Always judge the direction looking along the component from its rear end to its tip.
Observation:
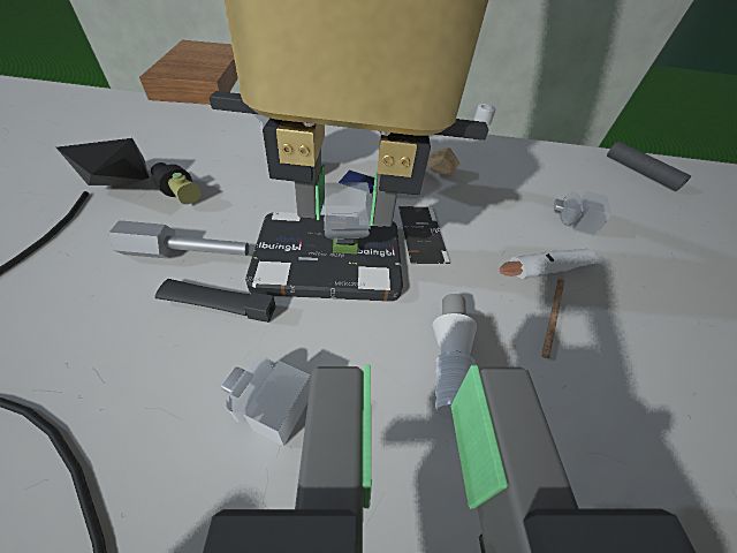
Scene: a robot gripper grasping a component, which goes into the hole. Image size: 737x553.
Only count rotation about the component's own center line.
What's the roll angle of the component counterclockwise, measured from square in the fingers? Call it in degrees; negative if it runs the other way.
11.2
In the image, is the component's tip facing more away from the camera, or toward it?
Away
